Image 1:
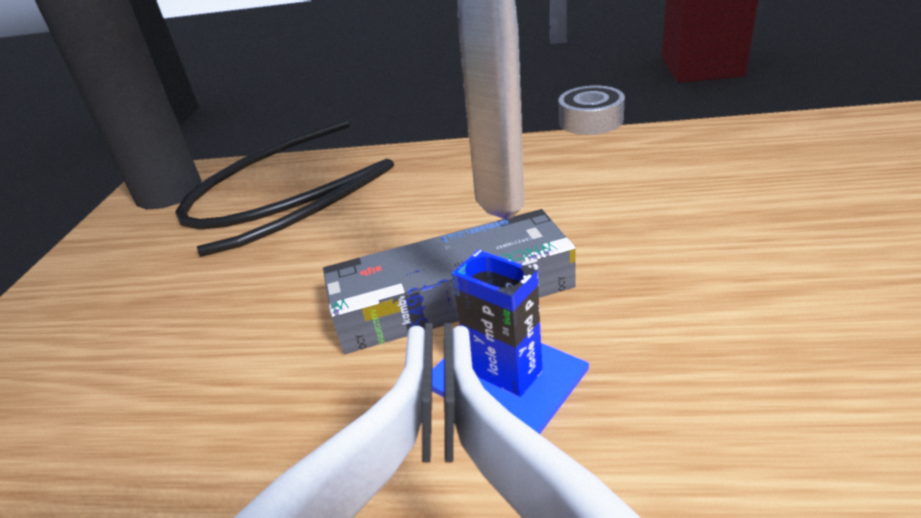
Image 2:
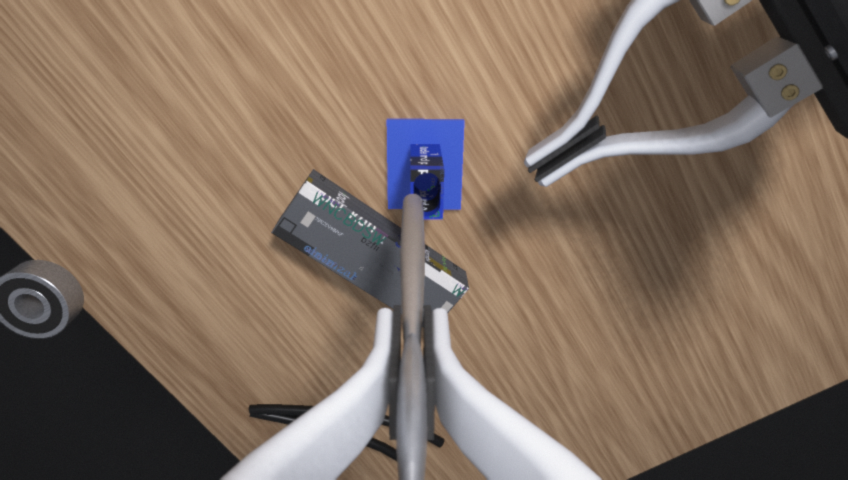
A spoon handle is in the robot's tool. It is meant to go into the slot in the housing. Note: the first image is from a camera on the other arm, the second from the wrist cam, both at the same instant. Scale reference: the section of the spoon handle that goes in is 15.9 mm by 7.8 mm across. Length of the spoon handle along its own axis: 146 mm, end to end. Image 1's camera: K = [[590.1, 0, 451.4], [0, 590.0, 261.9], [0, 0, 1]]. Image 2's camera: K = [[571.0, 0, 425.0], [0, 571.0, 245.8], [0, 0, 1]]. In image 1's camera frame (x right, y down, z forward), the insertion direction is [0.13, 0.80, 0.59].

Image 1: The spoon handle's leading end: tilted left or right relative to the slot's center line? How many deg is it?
left, 1°
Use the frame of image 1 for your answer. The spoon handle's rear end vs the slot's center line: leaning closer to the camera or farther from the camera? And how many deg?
closer, 1°
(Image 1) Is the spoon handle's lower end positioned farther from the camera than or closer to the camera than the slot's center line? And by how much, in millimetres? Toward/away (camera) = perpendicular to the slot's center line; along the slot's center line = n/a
farther, 4.9 mm
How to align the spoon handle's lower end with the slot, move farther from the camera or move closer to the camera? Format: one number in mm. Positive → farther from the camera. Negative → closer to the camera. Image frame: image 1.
-4.9
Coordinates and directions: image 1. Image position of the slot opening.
(493, 271)
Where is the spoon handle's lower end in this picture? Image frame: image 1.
(500, 212)
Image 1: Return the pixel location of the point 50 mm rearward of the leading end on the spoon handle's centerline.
(488, 40)
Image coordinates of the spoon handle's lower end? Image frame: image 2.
(412, 209)
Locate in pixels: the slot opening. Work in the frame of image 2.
(427, 194)
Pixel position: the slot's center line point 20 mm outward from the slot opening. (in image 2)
(428, 211)
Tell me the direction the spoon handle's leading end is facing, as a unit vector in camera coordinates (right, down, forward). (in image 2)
[-0.02, -0.38, 0.92]
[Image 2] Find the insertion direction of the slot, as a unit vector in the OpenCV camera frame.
[-0.02, -0.40, 0.91]
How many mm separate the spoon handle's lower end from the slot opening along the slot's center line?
18.1 mm
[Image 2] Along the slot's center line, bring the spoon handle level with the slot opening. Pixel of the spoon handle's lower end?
(412, 195)
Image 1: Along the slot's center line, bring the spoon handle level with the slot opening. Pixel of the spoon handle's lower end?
(504, 261)
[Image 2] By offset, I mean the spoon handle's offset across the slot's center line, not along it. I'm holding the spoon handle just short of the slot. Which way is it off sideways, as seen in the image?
Left.
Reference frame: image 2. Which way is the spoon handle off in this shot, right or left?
It's off to the left.
